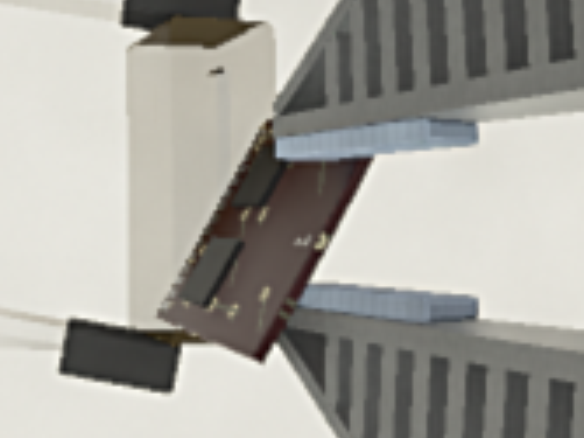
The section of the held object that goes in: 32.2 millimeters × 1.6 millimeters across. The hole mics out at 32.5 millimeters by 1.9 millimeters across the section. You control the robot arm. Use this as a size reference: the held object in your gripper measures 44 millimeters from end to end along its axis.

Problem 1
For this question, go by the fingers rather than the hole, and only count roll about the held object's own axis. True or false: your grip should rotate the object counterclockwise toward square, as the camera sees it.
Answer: True
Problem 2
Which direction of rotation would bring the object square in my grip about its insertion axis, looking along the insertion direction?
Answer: Counterclockwise
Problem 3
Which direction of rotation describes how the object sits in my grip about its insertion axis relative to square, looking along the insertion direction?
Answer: Clockwise
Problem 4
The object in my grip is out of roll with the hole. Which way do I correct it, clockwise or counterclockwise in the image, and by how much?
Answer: Counterclockwise, by 30°.
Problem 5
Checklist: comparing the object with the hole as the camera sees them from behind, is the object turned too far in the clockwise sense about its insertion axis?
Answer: Yes
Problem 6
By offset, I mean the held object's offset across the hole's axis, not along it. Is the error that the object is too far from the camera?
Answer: No
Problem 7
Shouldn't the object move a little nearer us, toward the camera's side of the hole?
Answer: No
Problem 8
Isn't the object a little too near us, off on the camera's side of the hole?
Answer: Yes
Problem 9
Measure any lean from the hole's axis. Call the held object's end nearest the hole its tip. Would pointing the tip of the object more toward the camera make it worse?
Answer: No
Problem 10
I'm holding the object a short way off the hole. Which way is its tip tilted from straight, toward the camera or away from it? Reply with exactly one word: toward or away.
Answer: away
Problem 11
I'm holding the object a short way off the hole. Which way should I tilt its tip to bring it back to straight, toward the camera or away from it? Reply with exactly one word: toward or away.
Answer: toward
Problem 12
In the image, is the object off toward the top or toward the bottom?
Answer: Bottom
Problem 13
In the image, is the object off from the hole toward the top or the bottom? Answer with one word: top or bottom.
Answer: bottom
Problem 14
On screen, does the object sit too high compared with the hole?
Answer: No
